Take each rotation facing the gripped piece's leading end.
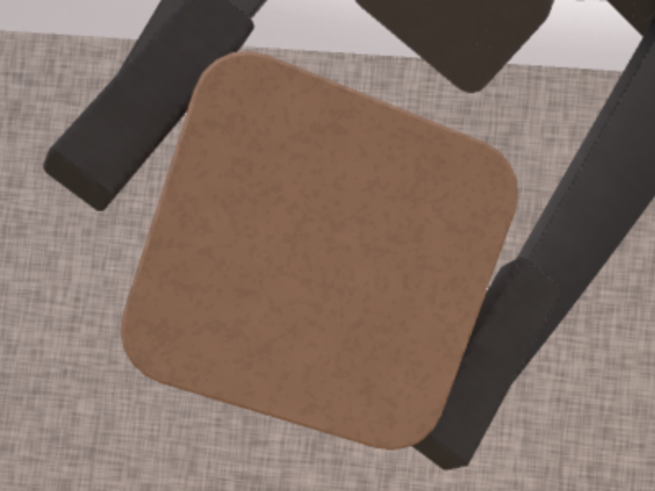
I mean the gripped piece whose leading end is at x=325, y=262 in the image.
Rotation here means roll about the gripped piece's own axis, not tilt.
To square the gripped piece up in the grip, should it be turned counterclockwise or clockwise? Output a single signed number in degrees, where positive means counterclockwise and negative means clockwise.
-19

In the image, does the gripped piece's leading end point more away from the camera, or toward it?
Toward
